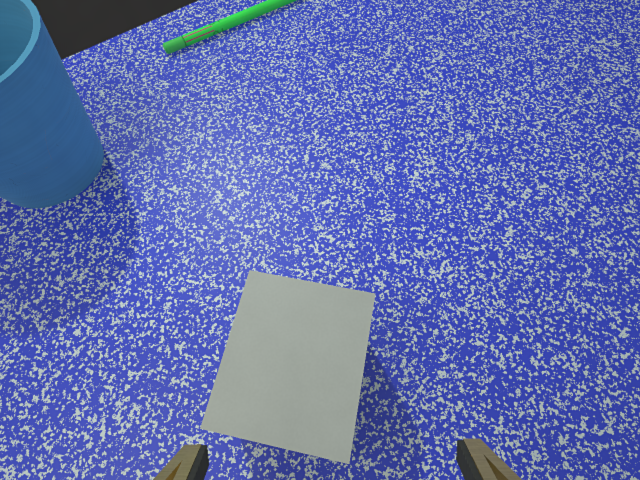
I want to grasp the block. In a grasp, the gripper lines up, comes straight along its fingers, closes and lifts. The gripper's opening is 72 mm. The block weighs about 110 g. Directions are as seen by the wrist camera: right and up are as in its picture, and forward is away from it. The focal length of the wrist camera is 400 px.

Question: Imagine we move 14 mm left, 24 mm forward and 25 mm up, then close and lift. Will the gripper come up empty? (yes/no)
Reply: no

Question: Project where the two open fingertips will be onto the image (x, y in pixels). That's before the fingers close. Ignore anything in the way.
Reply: [188, 348] and [393, 343]

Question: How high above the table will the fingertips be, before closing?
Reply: 43 mm

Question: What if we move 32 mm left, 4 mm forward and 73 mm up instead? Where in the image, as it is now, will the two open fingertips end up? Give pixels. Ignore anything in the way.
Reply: [106, 204] and [344, 197]
